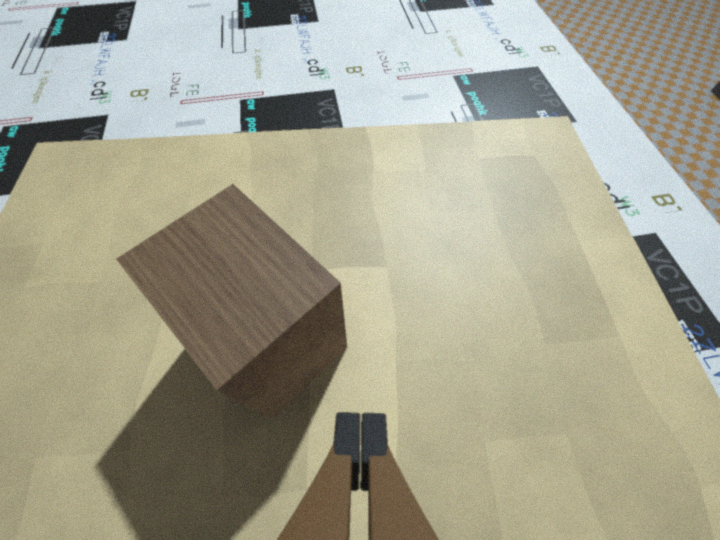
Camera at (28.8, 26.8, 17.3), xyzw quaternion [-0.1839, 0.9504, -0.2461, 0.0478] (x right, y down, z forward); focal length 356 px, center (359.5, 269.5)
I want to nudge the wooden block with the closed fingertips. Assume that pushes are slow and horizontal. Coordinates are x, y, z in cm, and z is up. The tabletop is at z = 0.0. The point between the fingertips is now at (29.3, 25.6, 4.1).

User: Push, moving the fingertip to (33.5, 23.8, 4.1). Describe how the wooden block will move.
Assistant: It slides along with almost no turn.
